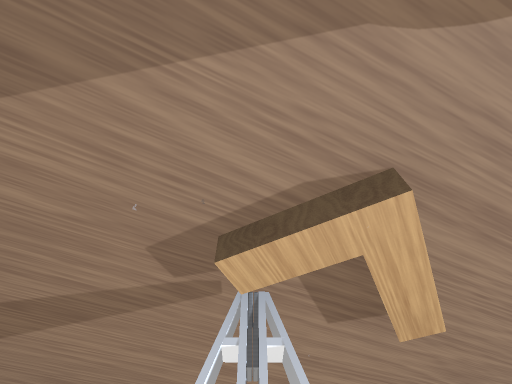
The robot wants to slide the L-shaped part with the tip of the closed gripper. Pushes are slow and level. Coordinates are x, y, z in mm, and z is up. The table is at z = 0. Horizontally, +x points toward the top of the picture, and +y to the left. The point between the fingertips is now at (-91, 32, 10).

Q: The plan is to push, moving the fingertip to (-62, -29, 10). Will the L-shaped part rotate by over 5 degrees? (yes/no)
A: no

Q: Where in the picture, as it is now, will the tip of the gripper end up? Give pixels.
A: (403, 253)

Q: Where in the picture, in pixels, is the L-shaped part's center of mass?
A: (358, 260)

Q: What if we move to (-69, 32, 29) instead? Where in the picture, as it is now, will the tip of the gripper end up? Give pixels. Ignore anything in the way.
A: (252, 306)

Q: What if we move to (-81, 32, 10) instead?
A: (253, 284)

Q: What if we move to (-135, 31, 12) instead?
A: (254, 350)

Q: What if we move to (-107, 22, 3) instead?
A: (271, 304)
